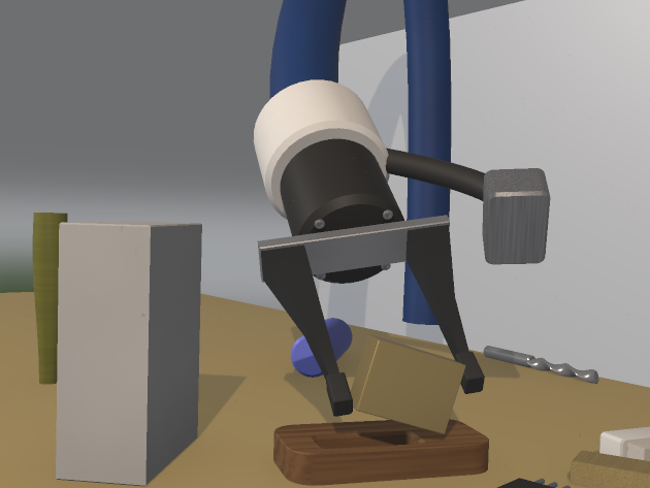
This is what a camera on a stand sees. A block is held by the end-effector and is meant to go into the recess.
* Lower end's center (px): (395, 418)
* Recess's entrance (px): (368, 439)
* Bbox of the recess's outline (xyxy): [313, 431, 424, 448]
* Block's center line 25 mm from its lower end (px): (413, 360)
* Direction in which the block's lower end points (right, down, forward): [-0.30, 0.95, -0.03]
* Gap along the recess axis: 9.3 mm
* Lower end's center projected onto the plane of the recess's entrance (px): (394, 440)

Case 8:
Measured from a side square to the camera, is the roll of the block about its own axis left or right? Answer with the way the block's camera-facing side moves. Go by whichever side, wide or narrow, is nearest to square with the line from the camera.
Right

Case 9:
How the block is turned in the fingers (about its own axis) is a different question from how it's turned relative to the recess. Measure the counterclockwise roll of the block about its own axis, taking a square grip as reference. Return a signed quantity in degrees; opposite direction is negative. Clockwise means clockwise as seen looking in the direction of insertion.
7

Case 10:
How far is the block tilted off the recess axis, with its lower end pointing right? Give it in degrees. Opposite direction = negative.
-16

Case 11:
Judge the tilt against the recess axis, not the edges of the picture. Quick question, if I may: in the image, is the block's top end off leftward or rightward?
It is off 16° rightward.

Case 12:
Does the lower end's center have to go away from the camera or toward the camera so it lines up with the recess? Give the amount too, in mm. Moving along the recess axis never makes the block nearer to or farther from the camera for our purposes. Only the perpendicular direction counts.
Away, 0.3 mm

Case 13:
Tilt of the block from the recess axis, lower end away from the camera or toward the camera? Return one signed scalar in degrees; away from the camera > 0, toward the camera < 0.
-6

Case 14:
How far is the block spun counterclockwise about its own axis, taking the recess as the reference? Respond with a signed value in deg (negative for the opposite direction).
-1
